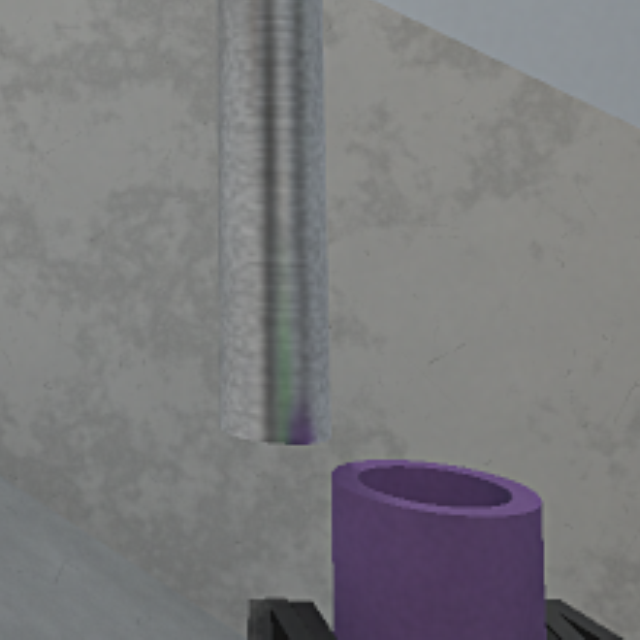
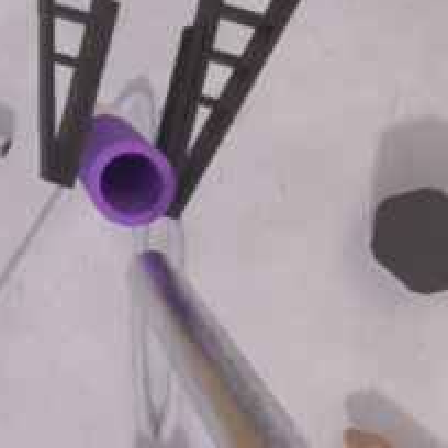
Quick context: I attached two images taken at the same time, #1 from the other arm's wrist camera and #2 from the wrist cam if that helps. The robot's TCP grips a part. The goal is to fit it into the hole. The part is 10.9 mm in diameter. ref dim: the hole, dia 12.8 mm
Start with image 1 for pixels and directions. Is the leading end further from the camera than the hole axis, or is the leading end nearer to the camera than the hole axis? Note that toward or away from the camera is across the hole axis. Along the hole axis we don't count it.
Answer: Further
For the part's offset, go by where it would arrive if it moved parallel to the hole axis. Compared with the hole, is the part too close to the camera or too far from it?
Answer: Too far
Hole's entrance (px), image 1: (433, 485)
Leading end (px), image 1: (275, 431)
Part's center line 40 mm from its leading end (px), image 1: (269, 39)
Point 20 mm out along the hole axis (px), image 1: (428, 257)
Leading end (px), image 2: (152, 277)
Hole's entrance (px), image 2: (131, 184)
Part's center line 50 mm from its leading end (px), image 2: (227, 394)
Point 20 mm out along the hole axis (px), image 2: (153, 211)
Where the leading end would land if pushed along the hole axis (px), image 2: (152, 277)
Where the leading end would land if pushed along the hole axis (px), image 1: (275, 435)
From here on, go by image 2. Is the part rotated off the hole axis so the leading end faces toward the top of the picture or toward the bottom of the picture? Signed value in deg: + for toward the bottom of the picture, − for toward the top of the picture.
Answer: -0.4
